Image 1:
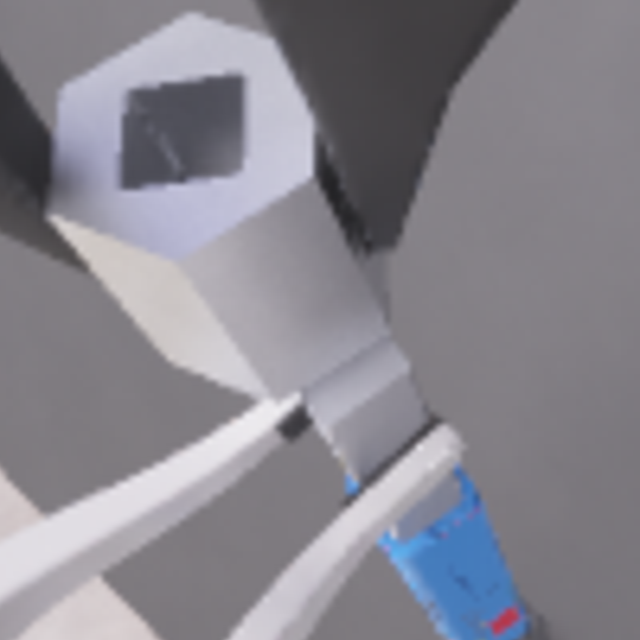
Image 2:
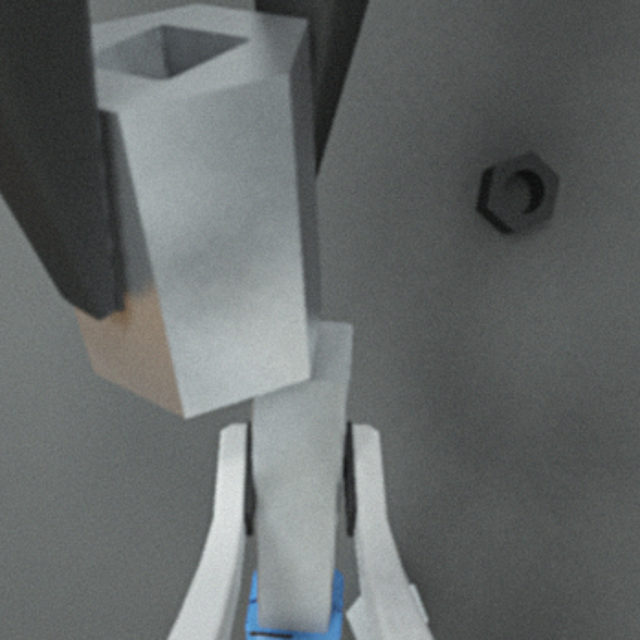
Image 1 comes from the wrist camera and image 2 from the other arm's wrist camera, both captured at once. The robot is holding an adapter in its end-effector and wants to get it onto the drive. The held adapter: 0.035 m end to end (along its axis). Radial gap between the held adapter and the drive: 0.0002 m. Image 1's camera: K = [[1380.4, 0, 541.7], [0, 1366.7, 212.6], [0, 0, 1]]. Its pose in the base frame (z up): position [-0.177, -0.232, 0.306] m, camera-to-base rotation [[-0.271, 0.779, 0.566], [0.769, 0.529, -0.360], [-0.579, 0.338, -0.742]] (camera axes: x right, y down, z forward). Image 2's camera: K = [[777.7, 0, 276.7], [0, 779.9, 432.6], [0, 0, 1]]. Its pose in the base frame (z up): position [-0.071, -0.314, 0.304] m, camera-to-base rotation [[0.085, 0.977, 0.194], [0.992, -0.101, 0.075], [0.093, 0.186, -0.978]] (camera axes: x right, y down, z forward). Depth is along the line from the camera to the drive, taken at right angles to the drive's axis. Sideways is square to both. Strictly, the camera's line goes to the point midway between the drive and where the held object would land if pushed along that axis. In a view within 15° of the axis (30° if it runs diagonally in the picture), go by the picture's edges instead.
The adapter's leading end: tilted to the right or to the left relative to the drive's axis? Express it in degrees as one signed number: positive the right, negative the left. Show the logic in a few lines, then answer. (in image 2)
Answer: Leading end at [212, 338]
30 mm back along its center line: [172, 105]
If it were straight, that would be at [195, 105]
The difference has a component of 23.4 px to the left
At about 9.61 px/mm, that's 23.4 / 9.61 = 2.4 mm
Its back end leans asin(2.4 / 30) = 5° that way, so its leading end points to the right
Answer: +5
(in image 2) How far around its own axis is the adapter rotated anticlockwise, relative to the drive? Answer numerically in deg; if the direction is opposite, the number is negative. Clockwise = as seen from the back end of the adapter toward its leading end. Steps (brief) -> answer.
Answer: Across its leading end, its midline runs from [138, 396] to [276, 289]
Matched to the drive, that would run from [193, 408] to [228, 281]
So it's rolled about 32° clockwise
Answer: -32
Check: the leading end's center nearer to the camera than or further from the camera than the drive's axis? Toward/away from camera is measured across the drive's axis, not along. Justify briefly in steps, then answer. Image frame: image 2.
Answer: Image 2: leading end at [212, 338], drive at [303, 348]
Image 1: leading end at [280, 290], drive at [340, 359]
Let g be the gap along the axis, d the offset away from image 2's camera, and s the offset to the right in image 2
s ≈ -11.8 mm
In image 2 it looks 1.0 mm out along the axis: 0.8 g + 0.6 d + 0.04 s = 1.0
In image 1 it looks -2.4 mm across the axis (right is positive): 0.96 d + 0.27 s = -2.4
Solving: g = 1.2 mm, d = 0.8 mm
Answer: Further
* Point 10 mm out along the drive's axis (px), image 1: [322, 328]
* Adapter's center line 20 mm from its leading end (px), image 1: [230, 207]
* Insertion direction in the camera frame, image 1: [0.07, 0.46, 0.88]
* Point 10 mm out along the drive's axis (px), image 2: [304, 283]
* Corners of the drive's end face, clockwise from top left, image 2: [261, 317], [353, 323], [349, 383], [248, 376]
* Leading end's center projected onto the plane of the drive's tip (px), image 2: [213, 346]
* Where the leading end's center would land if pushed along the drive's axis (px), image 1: [282, 295]
